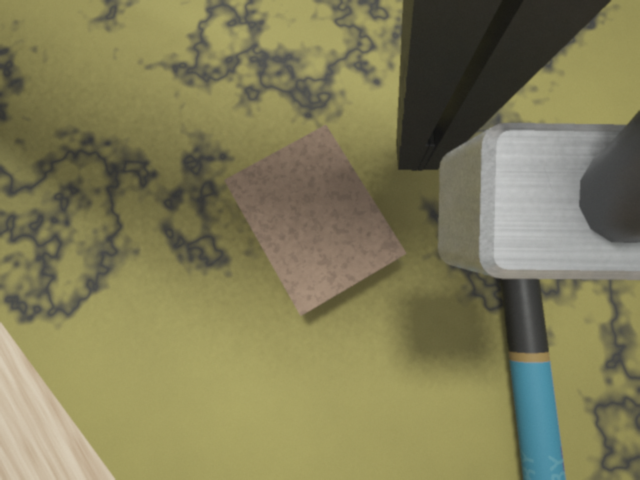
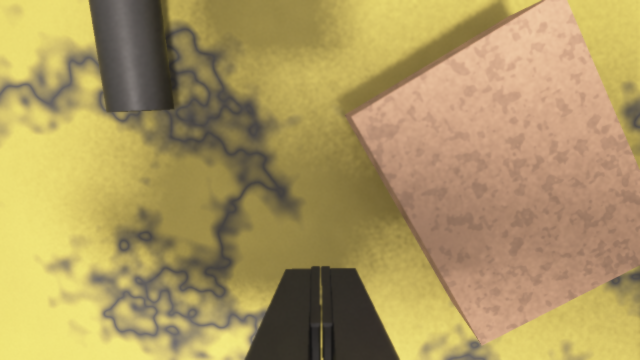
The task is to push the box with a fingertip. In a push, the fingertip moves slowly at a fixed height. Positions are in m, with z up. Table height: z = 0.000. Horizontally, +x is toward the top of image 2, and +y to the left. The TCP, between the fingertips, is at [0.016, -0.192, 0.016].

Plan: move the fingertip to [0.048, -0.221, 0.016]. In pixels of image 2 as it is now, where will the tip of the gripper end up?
[438, 169]

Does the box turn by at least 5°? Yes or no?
Yes

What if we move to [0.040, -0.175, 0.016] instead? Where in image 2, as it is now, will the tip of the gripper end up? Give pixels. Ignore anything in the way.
[253, 198]

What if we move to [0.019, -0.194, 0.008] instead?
[328, 262]
